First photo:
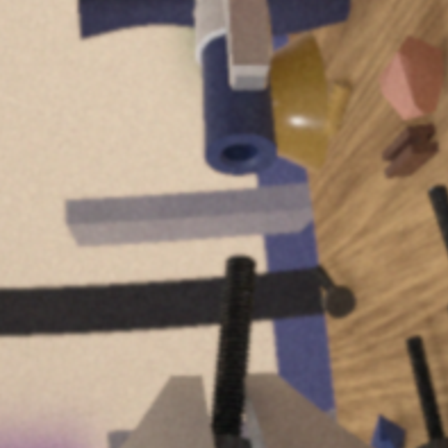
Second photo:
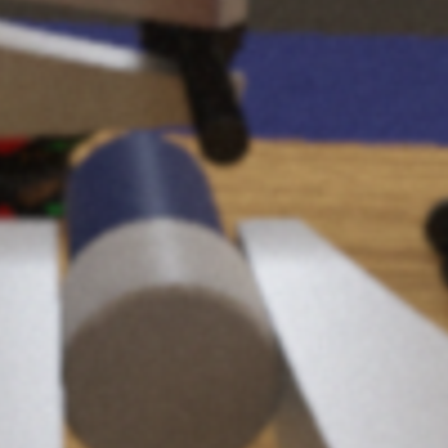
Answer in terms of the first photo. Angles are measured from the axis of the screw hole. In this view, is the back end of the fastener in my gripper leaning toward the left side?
Yes
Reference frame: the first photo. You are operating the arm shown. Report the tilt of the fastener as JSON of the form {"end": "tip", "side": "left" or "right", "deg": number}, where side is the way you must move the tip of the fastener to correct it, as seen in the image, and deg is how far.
{"end": "tip", "side": "left", "deg": 7}
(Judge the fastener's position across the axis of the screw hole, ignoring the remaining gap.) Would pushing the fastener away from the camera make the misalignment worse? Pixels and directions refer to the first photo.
Yes
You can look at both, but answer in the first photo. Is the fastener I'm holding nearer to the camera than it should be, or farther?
It's farther than it should be.
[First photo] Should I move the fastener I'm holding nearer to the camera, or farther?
I should move it nearer.
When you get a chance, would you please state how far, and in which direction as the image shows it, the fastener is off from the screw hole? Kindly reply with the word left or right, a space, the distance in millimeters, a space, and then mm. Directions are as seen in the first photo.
left 1.4 mm
